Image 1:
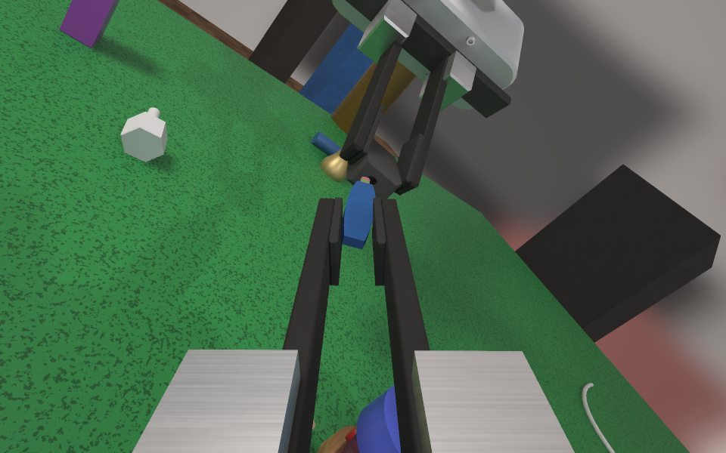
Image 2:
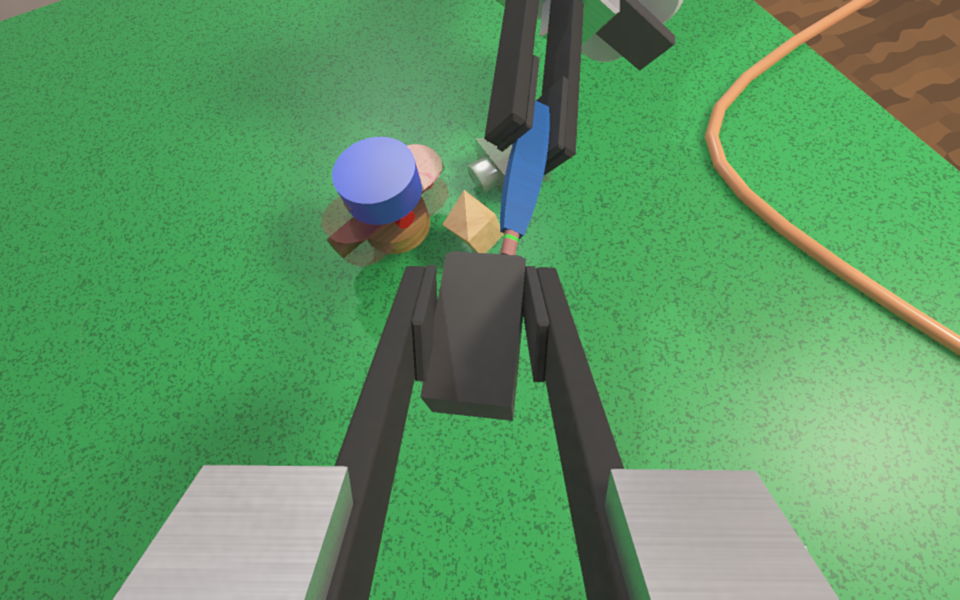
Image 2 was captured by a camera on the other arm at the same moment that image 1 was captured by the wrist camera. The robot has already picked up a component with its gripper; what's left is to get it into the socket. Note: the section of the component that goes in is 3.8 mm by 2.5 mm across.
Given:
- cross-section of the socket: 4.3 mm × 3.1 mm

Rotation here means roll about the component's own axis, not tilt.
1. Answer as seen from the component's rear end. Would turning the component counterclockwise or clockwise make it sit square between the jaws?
Counterclockwise
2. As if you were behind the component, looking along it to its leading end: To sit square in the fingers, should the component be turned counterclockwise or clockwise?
Counterclockwise
